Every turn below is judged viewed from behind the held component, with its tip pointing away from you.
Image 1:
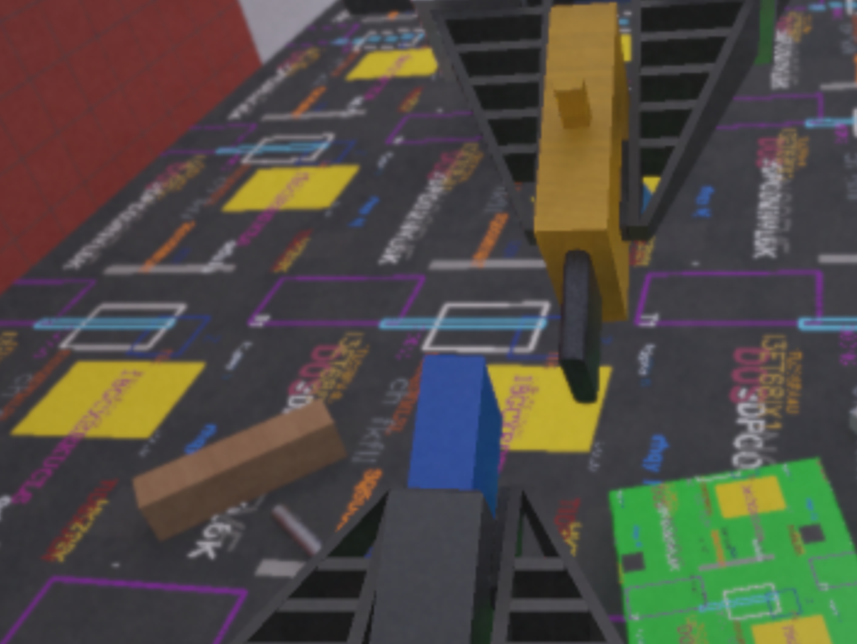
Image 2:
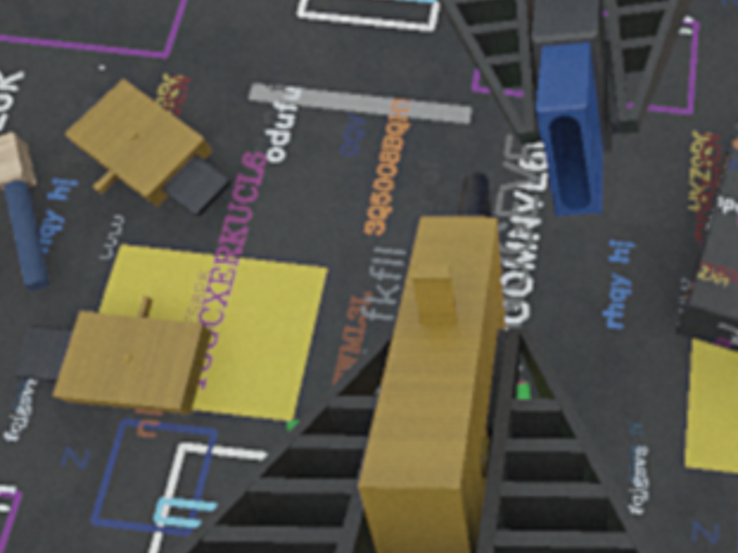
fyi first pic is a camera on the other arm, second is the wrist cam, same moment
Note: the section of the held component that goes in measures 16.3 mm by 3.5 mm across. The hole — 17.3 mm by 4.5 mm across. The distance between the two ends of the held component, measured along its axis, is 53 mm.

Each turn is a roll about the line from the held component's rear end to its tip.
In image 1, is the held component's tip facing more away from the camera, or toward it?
toward
